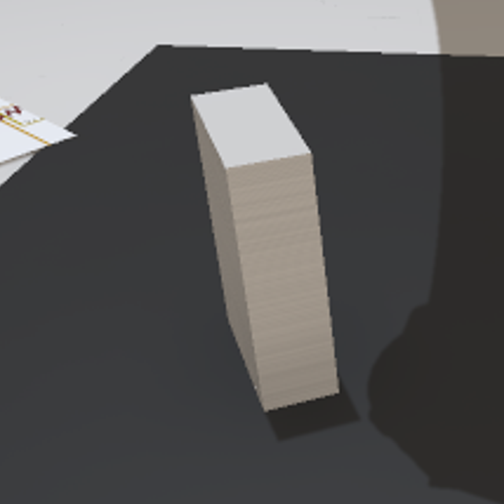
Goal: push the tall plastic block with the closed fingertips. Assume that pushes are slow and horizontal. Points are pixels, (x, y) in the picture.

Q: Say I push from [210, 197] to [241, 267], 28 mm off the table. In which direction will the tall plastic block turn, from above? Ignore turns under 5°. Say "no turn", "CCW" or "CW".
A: CCW
